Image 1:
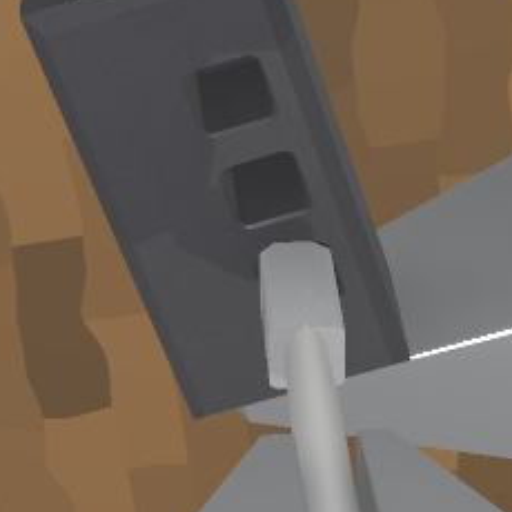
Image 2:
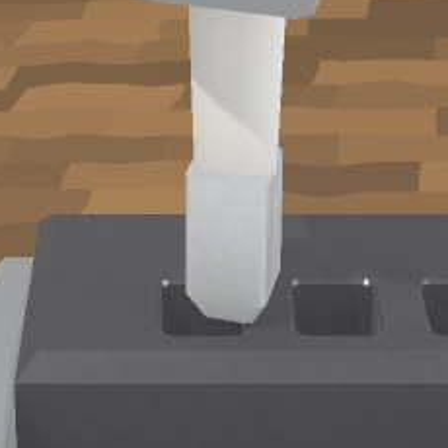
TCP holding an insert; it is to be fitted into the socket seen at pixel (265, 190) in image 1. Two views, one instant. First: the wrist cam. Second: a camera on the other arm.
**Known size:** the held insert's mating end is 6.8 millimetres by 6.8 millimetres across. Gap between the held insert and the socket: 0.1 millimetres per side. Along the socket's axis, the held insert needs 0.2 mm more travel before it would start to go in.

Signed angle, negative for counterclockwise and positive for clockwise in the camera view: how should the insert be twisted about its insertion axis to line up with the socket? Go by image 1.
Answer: -16.1°
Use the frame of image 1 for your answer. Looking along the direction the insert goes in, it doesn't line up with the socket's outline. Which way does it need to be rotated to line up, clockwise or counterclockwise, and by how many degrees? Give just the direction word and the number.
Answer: counterclockwise 16.1
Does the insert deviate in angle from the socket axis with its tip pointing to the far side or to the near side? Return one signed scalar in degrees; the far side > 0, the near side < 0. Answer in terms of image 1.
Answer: -0.2
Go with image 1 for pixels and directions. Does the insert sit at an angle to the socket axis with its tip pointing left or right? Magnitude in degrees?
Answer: right, 0.7°
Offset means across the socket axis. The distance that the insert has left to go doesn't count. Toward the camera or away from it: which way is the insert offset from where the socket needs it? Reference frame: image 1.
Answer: Away
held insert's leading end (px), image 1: [292, 260]
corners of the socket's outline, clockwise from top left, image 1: [218, 172], [290, 150], [312, 208], [241, 229]
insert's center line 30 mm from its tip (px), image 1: [328, 503]
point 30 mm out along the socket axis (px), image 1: [301, 424]
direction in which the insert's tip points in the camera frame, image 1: [-0.01, -0.42, 0.91]
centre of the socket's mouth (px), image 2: [335, 306]
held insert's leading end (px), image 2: [233, 305]
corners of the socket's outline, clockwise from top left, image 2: [290, 280], [372, 280], [382, 333], [296, 333]
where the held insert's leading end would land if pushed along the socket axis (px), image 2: [233, 306]
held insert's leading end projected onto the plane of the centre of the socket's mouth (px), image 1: [292, 258]
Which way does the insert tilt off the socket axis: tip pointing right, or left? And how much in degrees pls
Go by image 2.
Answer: right, 0.1°
